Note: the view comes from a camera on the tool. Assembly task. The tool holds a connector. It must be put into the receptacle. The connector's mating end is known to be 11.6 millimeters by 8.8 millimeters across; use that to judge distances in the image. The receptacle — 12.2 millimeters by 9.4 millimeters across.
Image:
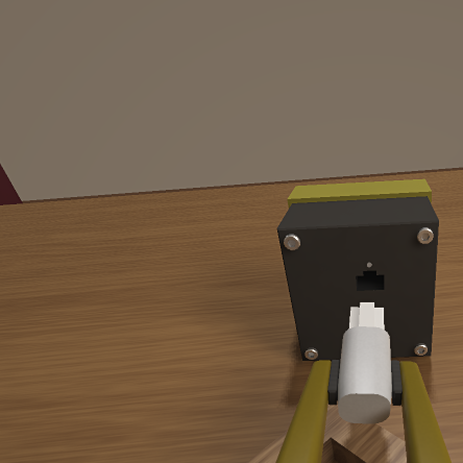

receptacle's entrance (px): [370, 283]
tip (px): [367, 314]
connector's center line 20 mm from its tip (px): [366, 352]
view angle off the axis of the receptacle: 27°
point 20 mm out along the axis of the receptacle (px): [370, 306]
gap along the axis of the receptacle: 30 mm
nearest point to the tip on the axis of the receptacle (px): [370, 321]
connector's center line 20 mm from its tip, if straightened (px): [366, 347]
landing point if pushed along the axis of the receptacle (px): [367, 277]
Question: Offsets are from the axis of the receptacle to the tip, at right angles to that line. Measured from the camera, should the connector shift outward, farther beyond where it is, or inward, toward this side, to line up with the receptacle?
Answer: Outward
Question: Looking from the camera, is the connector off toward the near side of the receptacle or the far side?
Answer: Near side
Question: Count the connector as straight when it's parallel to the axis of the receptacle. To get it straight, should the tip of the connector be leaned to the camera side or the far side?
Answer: Lean it 5° to the far side.
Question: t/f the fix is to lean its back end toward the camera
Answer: true
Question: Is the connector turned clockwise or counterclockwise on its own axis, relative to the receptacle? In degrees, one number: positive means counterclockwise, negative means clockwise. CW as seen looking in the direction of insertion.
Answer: -4
